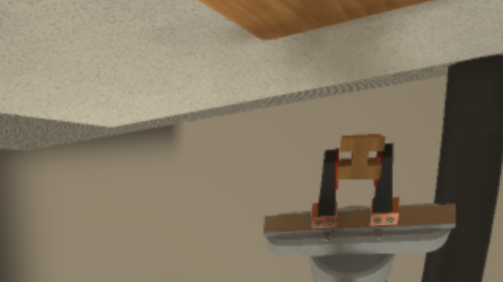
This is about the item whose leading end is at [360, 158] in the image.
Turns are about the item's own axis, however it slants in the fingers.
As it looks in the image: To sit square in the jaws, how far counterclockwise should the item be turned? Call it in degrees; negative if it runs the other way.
4.0
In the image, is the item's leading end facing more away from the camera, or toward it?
Toward
